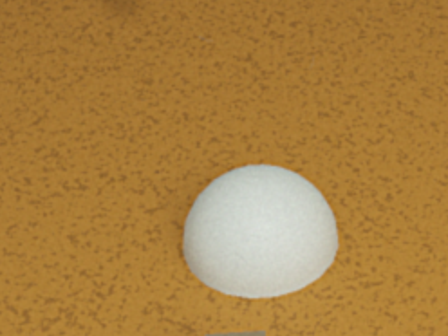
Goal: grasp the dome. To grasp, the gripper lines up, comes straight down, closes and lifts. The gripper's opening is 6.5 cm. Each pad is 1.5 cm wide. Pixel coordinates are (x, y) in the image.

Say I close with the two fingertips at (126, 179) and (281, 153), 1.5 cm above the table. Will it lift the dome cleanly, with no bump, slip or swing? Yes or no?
No
